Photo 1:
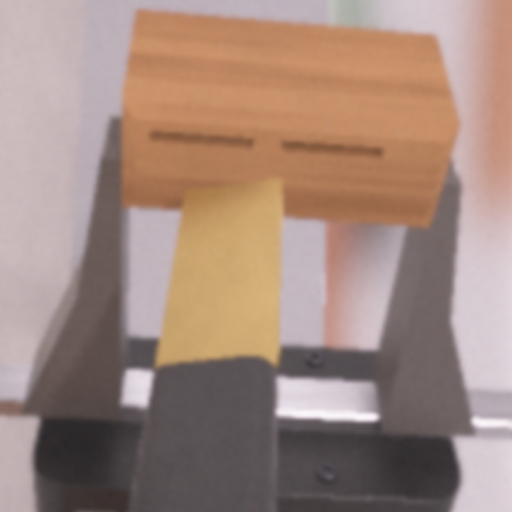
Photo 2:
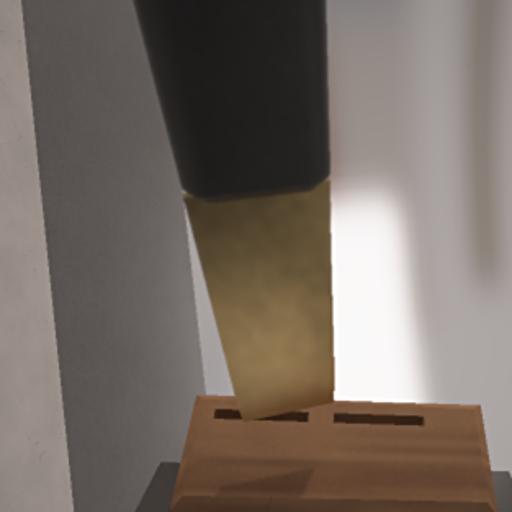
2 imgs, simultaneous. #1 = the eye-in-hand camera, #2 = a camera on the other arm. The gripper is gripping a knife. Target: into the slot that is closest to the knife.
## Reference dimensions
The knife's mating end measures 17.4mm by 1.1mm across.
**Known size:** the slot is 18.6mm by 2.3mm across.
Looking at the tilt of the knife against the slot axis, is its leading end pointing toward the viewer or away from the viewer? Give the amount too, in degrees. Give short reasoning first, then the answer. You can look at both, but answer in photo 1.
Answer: Leading end at (233, 185)
50 mm back along its center line: (214, 392)
If it were straight, that would be at (230, 415)
The difference has a component of 20.9 px toward the viewer
At about 4.5 px/mm, that's 20.9 / 4.5 = 4.6 mm
Its tail end leans asin(4.6 / 50) = 5° that way, so its leading end points away from the viewer
So: 5° away
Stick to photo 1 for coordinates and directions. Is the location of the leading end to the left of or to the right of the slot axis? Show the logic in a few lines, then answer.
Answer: Leading end at (233, 185), slot at (201, 139)
Gap along the axis ≈ 8.0 mm
Pushed straight in, it lands at (234, 157)
Its miss has a component of 33.3 px to the right
Scale that way ≈ 5.6 px/mm
Offset = 33.3 / 5.6 = 5.9 mm
So: Right
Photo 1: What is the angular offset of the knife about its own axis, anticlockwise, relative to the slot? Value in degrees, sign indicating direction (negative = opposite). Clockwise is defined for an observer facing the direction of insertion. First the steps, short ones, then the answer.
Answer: Across its leading end, its midline runs from (186, 191) to (281, 179)
Matched to the slot, that would run from (185, 180) to (281, 190)
So it's rolled about 16° anticlockwise
So: 16
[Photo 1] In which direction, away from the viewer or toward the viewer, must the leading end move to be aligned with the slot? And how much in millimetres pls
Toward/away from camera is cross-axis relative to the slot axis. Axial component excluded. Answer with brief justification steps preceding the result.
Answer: Photo 1: leading end at (233, 185), slot at (201, 139)
Photo 2: leading end at (289, 410), slot at (261, 415)
Let g be the gap along the axis, d the offset away from photo 1's camera, and s the offset to the right in photo 1
s ≈ 6.0 mm
In photo 1 it looks 7.5 mm out along the axis: 0.6 g + 0.8 d - 0.02 s = 7.5
In photo 2 it looks -0.1 mm out along the axis: 0.5 g - 0.84 d - 0.19 s = -0.1
Solving: g = 8.0 mm, d = 3.5 mm
So: 3.5 mm toward
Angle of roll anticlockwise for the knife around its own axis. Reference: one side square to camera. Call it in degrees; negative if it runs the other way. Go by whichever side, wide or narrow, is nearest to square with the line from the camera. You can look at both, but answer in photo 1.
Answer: 16
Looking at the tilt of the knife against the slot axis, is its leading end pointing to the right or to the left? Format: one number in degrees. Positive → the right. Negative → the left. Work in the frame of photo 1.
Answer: 3
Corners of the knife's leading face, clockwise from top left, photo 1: (186, 190), (281, 177), (281, 180), (187, 192)
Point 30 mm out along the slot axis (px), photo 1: (195, 256)
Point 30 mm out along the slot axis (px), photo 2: (246, 318)
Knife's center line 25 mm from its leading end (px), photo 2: (275, 313)
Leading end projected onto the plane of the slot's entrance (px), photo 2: (291, 431)
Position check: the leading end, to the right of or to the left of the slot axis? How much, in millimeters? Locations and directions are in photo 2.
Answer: 5.3 mm right
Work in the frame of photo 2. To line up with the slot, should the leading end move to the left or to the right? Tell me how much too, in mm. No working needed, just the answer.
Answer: 5.3 mm left
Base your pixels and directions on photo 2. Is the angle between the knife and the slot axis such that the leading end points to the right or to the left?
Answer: Right
